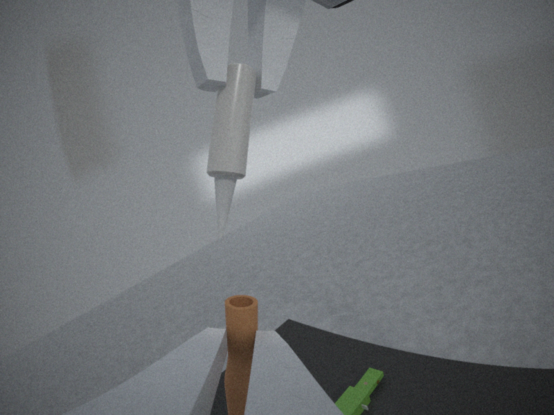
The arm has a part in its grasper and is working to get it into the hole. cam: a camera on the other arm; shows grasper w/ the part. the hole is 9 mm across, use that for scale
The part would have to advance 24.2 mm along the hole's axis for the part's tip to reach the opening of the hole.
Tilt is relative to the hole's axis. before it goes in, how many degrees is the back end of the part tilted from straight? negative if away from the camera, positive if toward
-7°
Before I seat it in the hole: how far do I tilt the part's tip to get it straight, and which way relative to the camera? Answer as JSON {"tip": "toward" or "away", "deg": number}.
{"tip": "away", "deg": 7}
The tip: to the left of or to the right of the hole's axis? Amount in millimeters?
7 mm left
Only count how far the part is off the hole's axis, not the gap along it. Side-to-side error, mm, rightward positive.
-7 mm
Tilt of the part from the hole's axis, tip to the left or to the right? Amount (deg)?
4° left
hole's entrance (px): [241, 301]
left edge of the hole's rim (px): [229, 301]
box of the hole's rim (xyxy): [229, 296, 253, 307]
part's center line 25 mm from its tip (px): [226, 168]
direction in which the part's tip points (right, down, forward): [-0.08, 1.00, -0.03]
